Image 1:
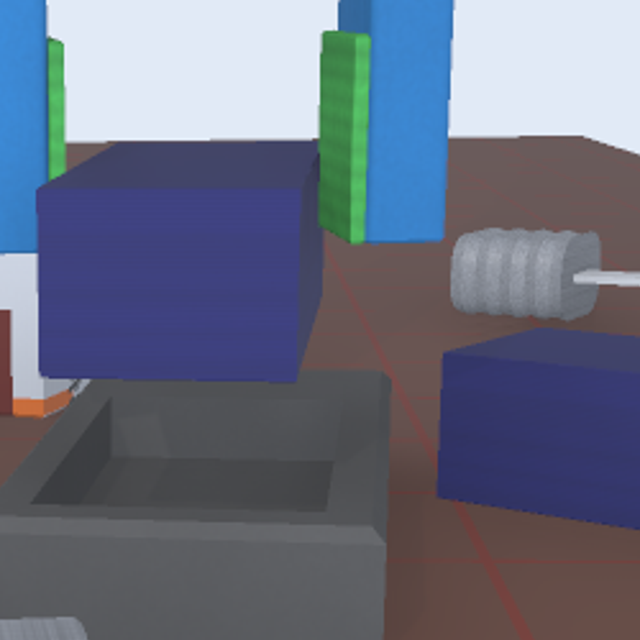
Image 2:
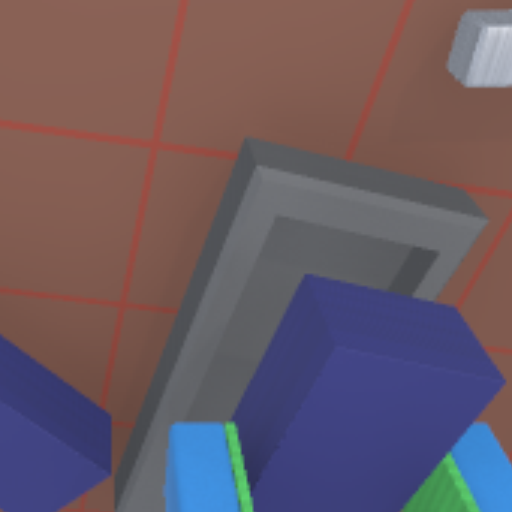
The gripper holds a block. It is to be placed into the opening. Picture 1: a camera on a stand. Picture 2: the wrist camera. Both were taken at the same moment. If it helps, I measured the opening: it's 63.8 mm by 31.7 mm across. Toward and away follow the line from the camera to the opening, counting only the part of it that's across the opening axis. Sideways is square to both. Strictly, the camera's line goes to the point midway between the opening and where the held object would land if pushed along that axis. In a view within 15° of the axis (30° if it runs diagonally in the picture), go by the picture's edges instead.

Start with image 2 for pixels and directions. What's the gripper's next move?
It's lined up and straight, so guide it straight in.
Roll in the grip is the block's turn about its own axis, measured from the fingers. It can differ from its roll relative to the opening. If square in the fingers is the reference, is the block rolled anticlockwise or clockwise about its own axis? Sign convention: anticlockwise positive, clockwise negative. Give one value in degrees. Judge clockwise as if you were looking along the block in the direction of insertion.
-14
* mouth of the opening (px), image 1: [203, 446]
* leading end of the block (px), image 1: [195, 332]
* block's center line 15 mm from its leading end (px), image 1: [196, 206]
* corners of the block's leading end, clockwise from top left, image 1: [117, 294], [322, 296], [296, 382], [39, 378]
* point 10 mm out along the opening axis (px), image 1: [204, 364]
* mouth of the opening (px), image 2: [286, 367]
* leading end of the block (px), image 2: [304, 416]
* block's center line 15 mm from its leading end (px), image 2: [323, 474]
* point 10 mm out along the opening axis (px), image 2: [296, 400]
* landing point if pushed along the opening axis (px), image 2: [290, 370]
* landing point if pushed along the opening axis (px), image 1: [194, 445]
